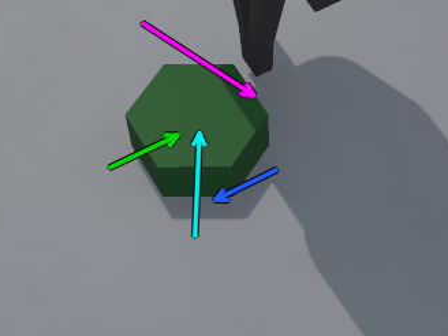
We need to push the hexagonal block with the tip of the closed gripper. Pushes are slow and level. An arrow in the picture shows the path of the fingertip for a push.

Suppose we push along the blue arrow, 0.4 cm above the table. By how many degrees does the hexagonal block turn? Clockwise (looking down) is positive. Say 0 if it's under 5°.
22
